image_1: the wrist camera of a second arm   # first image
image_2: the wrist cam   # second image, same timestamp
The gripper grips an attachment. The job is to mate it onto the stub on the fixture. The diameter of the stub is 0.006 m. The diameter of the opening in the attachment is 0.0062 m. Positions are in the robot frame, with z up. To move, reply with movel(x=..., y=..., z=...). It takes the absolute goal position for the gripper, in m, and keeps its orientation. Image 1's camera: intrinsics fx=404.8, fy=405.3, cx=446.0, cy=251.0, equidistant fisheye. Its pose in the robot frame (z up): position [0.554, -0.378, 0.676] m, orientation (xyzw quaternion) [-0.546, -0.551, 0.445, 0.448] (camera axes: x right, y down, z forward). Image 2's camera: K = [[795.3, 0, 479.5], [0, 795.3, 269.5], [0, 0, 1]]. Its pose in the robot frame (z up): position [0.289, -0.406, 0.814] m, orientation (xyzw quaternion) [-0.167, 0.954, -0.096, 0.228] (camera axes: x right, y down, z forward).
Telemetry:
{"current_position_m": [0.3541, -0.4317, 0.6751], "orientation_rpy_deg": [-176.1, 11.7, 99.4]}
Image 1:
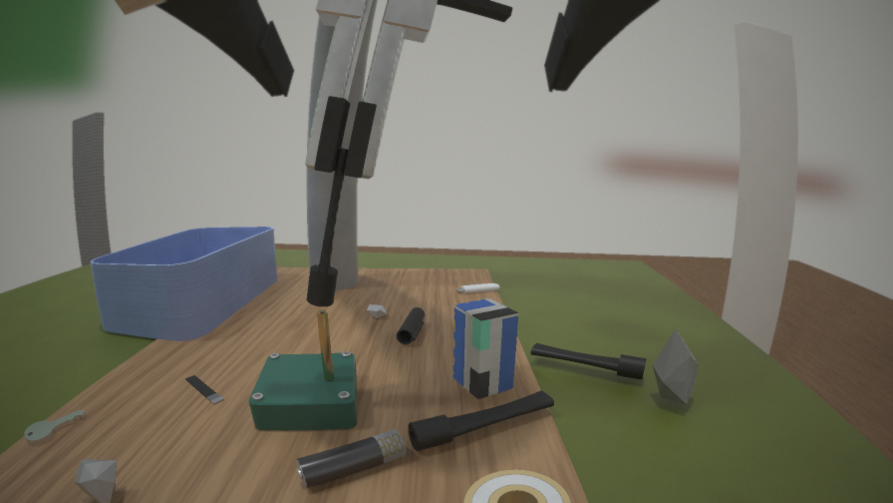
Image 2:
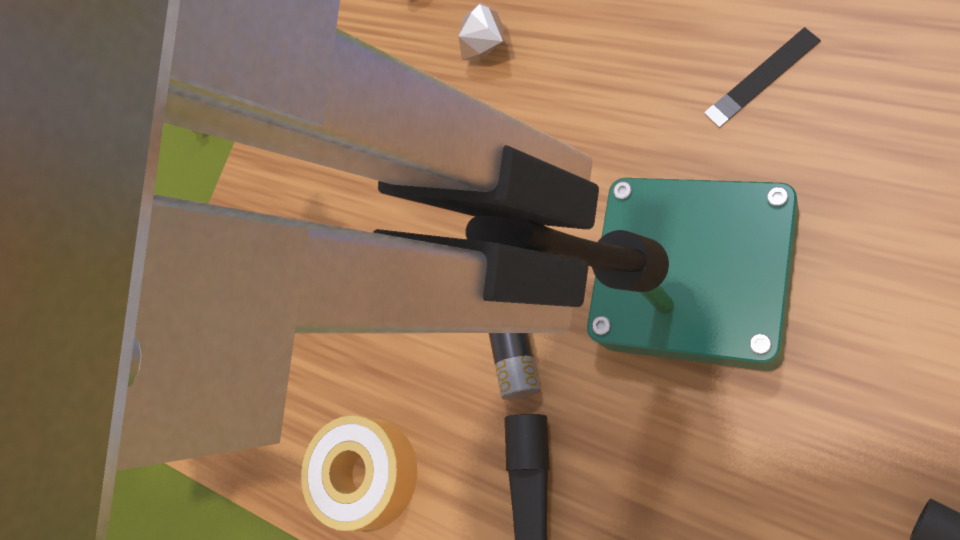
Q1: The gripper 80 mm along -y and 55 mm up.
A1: movel(x=0.3541, y=-0.5117, z=0.7301)
